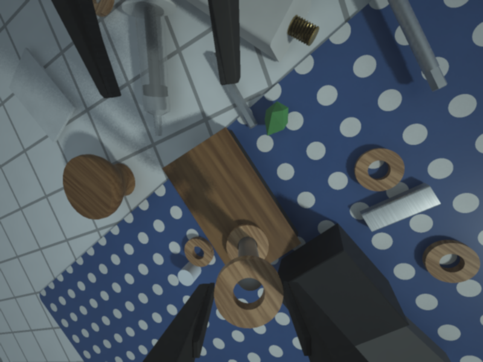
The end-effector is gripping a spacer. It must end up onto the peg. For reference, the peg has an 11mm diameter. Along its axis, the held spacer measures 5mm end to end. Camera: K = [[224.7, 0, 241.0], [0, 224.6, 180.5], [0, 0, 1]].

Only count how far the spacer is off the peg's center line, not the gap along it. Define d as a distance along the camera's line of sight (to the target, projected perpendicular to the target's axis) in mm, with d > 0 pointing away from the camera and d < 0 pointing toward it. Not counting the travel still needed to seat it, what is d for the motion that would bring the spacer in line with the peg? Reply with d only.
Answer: -1.6
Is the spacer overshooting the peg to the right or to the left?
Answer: left
